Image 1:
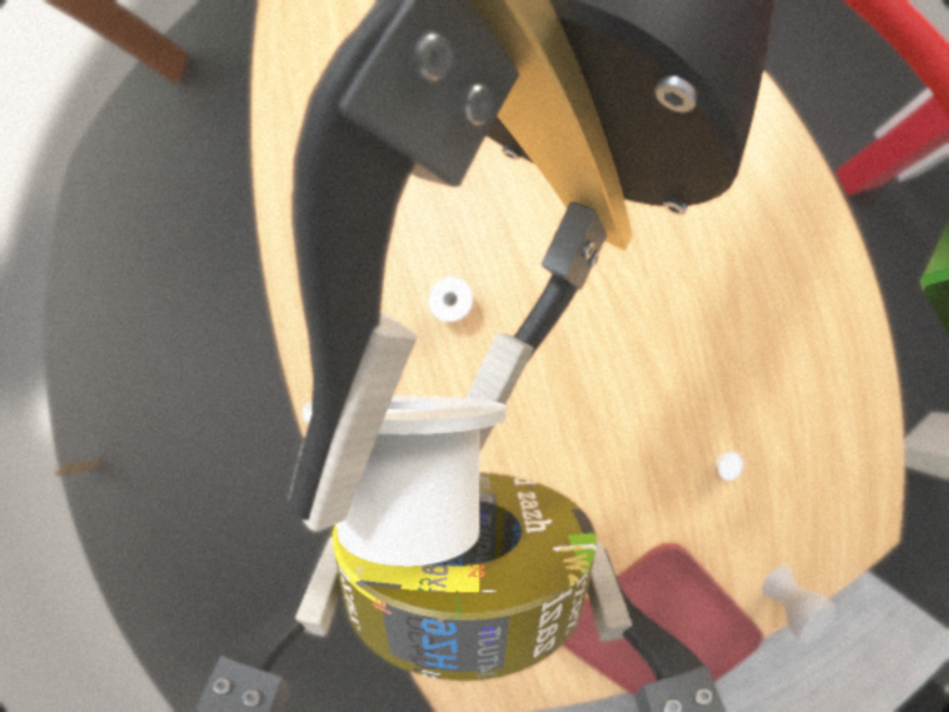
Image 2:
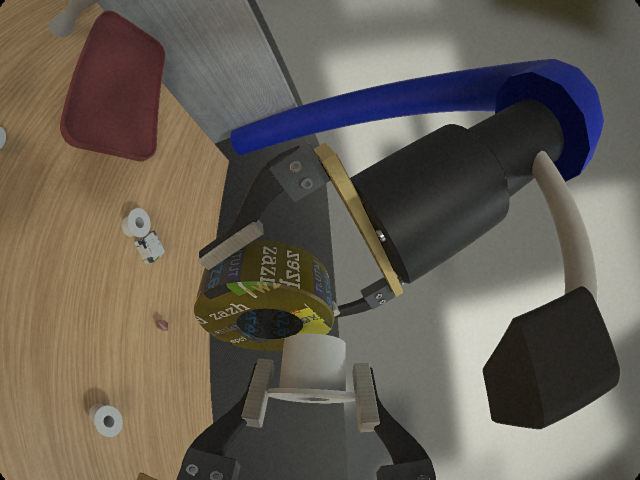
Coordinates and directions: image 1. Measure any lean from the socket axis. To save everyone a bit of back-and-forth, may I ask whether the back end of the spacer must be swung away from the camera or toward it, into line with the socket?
Toward
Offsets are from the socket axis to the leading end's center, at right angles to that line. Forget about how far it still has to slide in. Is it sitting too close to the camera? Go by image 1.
Yes
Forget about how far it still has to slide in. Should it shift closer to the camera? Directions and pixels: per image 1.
No
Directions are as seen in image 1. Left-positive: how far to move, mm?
-11.4 mm
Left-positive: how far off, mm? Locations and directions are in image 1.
11.4 mm
